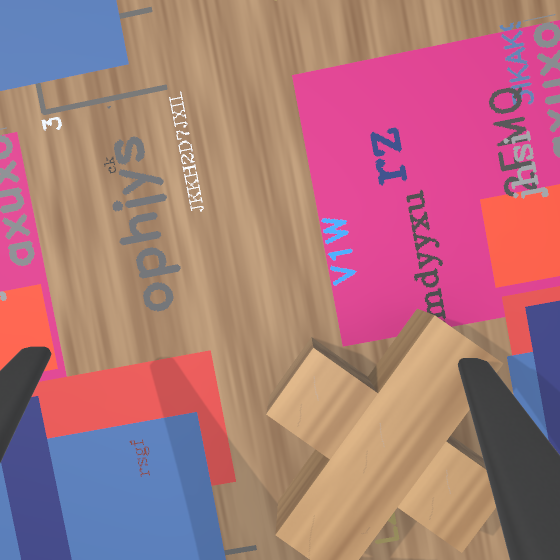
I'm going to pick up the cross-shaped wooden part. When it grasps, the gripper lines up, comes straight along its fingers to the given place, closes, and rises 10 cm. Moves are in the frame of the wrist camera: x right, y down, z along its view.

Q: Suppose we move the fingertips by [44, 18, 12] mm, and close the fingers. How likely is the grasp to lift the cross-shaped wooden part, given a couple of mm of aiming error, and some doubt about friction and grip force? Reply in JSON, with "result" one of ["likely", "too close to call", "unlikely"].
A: {"result": "too close to call"}

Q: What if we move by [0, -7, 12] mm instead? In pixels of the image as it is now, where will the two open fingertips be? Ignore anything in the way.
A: [69, 320] and [442, 329]

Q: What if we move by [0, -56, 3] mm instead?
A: [56, 142] and [453, 147]

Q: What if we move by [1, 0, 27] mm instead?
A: [94, 339] and [431, 347]

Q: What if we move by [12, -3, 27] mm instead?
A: [126, 331] and [465, 339]

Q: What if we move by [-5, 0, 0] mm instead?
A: [30, 351] and [438, 362]
